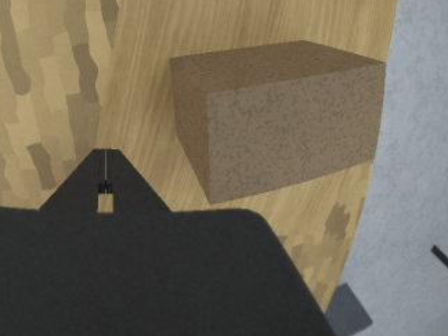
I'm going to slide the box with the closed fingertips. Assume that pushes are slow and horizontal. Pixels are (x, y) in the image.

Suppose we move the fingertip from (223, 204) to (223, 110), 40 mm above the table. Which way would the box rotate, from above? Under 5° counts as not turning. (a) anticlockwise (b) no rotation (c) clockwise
c

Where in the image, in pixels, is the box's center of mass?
(271, 105)
